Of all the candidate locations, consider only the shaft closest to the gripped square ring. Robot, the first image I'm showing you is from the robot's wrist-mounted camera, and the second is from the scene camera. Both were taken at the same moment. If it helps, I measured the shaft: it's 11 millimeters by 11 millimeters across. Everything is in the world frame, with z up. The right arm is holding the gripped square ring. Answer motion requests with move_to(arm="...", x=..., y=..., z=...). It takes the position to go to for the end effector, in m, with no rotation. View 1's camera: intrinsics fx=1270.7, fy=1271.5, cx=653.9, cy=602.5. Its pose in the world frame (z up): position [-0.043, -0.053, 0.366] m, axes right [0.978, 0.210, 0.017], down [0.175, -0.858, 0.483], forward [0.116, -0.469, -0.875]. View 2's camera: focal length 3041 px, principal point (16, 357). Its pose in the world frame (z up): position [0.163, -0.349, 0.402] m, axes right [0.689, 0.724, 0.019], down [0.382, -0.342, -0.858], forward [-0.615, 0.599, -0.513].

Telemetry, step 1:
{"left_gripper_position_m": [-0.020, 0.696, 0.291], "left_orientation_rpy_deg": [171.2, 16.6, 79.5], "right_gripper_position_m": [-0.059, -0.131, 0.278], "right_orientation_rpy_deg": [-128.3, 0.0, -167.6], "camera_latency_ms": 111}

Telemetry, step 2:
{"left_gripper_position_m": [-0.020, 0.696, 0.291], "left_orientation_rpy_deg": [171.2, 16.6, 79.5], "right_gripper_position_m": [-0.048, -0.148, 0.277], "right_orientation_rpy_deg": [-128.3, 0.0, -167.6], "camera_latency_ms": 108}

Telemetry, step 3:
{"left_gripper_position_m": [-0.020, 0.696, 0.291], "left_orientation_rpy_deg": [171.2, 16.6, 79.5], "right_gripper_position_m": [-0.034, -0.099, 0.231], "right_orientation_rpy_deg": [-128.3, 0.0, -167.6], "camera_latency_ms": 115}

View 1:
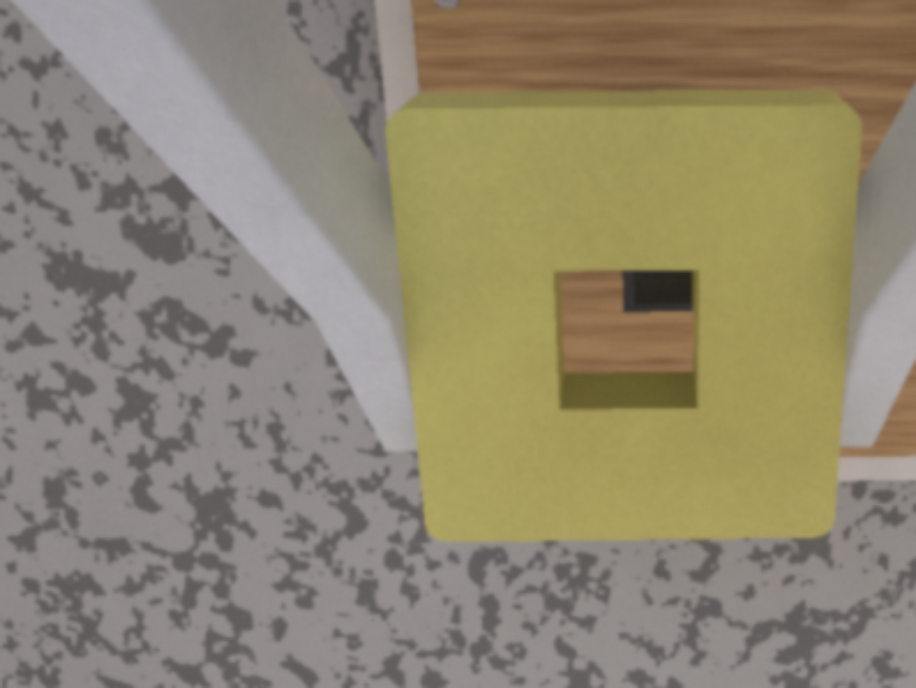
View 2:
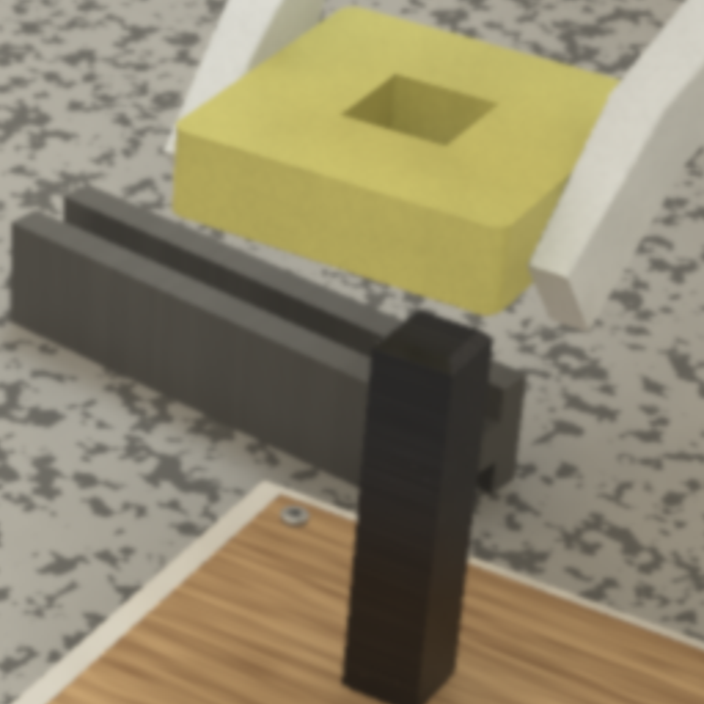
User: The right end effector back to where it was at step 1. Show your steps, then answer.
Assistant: Now at [-0.034, -0.099, 0.231]
Move by [-0.025, -0.032, 0.047]
x: -0.034 - 0.025 = -0.059
y: -0.099 - 0.032 = -0.131
z: 0.231 + 0.047 = 0.278
Final answer: move_to(arm="right", x=-0.059, y=-0.131, z=0.278)

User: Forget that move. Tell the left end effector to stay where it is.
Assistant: move_to(arm="left", x=-0.020, y=0.696, z=0.291)

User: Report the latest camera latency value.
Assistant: 115 ms
